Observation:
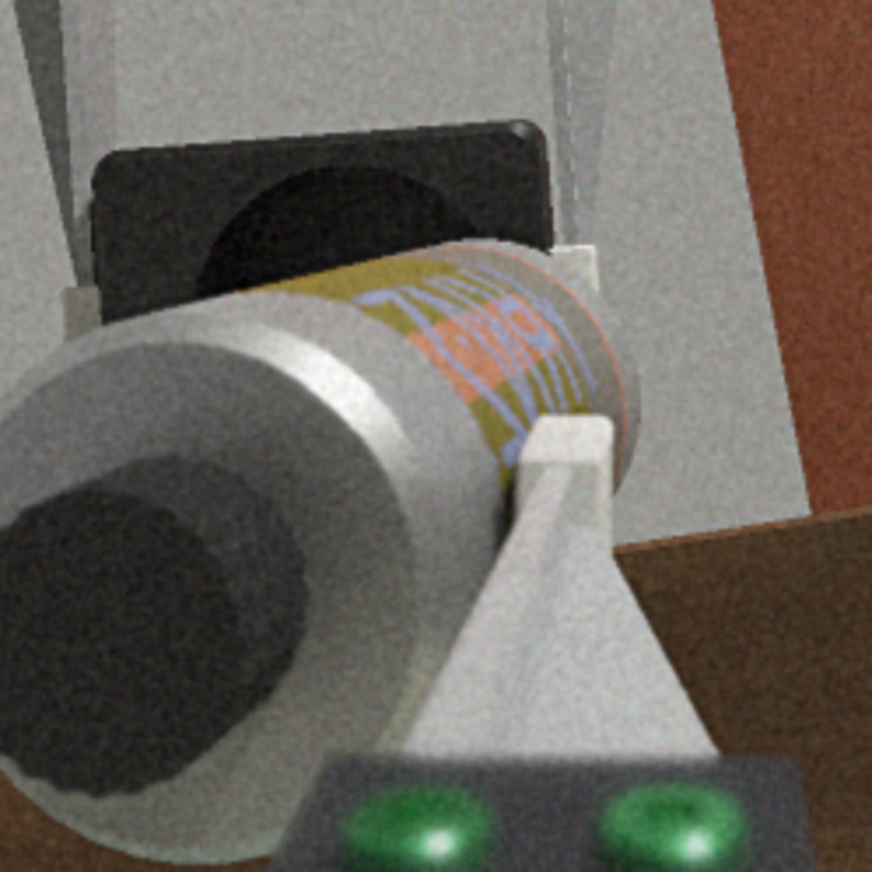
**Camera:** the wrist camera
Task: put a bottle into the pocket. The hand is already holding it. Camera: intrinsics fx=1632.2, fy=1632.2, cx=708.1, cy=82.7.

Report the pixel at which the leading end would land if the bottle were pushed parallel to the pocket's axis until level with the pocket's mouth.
(499, 366)

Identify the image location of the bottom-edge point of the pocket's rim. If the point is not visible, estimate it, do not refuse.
(348, 477)

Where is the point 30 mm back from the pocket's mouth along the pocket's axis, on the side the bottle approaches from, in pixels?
(312, 351)

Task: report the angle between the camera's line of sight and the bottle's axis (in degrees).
17 deg

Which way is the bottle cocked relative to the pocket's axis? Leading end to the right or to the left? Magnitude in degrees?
Right, 11 deg

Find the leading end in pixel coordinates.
(484, 399)

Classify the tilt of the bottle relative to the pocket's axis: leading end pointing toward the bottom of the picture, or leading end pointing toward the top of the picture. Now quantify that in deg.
Down, 1 deg

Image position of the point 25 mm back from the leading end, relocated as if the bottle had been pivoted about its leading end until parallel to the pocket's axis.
(468, 438)

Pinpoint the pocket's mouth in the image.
(349, 321)

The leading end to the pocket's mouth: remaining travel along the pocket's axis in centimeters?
Hard to tell from nearly end-on: about 0.70 to 3.30 cm. A side view would help.

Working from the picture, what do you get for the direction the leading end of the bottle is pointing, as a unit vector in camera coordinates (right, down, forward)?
[0.12, 0.03, 0.99]

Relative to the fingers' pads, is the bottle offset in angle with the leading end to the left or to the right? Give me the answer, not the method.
Right

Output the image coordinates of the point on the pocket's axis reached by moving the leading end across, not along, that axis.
(315, 348)

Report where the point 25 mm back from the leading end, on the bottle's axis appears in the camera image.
(428, 435)

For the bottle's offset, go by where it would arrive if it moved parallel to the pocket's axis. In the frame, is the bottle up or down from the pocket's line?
It's down from the line in the frame.

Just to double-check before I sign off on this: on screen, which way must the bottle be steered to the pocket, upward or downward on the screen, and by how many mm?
Upward, 6.9 mm

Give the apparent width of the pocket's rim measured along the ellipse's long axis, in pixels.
315 px

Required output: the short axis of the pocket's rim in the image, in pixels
308 px
